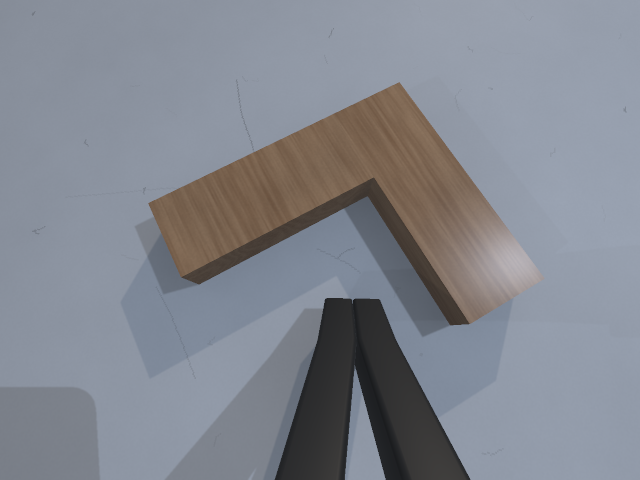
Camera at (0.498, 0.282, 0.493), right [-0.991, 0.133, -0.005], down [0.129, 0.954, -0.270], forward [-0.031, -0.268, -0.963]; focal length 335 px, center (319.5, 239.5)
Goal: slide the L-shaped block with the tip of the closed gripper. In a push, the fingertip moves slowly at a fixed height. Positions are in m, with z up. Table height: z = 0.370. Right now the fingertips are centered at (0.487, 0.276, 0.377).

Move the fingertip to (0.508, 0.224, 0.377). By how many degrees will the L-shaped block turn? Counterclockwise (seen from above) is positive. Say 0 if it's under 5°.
-26

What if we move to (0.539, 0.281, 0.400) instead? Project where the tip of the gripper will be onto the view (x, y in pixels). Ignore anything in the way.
(168, 352)
